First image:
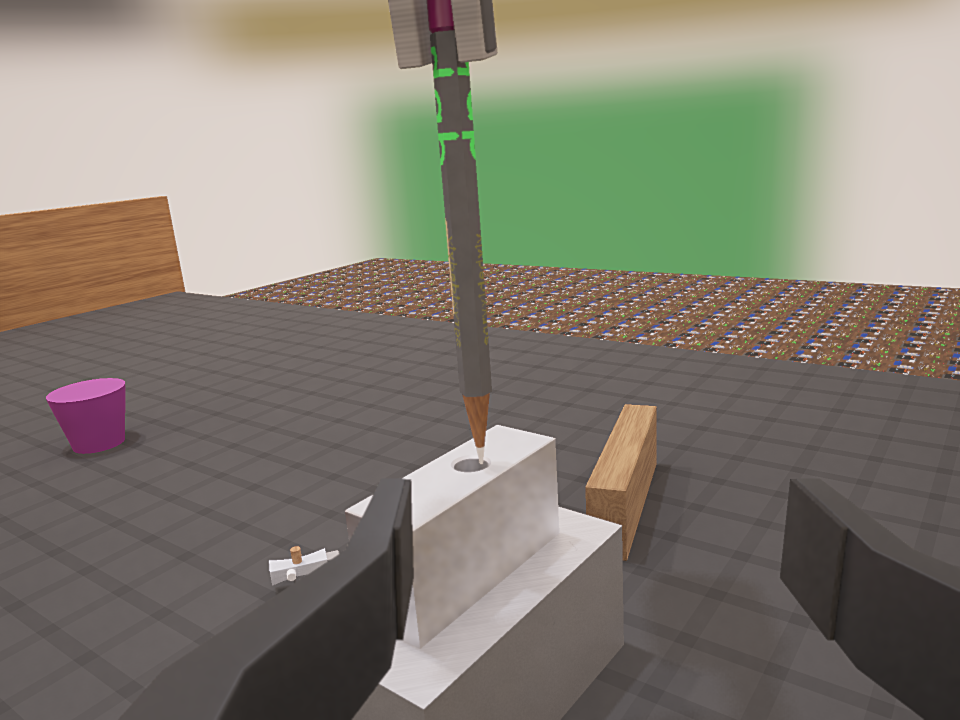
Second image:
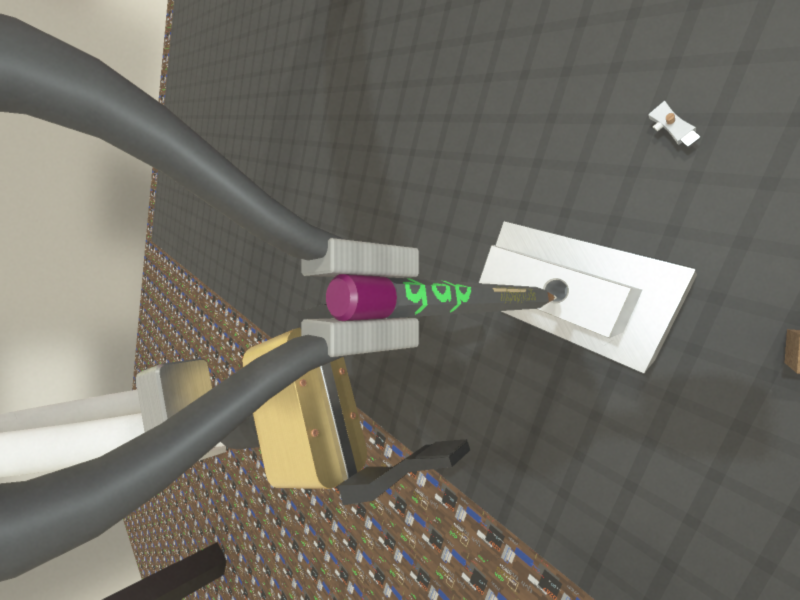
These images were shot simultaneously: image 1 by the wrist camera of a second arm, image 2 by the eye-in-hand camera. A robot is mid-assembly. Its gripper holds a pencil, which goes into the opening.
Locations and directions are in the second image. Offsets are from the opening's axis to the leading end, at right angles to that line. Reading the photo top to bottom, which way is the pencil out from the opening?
Toward the bottom
